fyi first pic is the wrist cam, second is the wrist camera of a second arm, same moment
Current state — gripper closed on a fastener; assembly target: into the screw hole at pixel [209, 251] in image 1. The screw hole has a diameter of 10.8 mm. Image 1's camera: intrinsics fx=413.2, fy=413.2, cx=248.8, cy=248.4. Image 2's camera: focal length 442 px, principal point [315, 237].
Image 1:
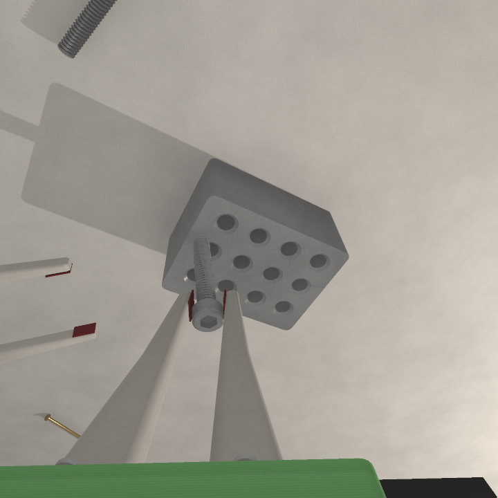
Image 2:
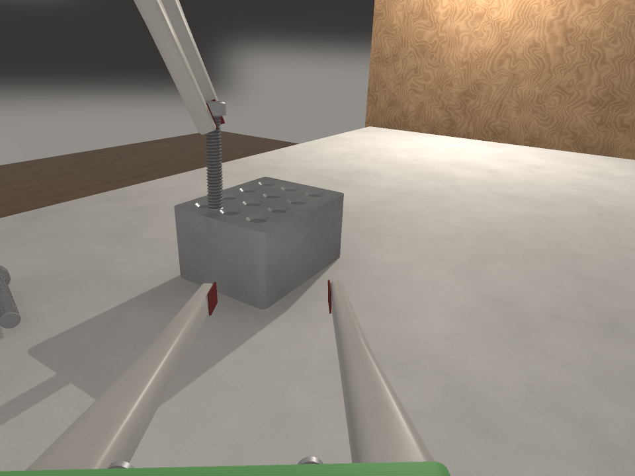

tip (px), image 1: [201, 243]
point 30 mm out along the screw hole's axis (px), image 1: [209, 283]
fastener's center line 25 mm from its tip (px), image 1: [203, 269]
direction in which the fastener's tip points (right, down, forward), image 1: [-0.15, -0.58, 0.80]
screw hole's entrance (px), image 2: [231, 211]
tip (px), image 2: [215, 208]
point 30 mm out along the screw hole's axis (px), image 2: [229, 165]
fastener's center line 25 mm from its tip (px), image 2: [214, 169]
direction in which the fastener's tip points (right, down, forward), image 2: [-0.04, 0.95, 0.31]
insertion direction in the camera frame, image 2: [-0.04, 0.92, 0.39]
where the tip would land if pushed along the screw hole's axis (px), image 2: [215, 212]
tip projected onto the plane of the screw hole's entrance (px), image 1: [201, 240]
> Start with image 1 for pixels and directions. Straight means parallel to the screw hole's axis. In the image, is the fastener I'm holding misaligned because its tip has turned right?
No
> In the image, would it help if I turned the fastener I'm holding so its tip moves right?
Yes
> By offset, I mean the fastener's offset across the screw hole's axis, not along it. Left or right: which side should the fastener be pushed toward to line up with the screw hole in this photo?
right
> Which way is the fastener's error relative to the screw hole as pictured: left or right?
Left
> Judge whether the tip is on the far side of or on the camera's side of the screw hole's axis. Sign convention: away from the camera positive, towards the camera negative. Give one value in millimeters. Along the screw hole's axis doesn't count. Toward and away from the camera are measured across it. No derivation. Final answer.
-8.1
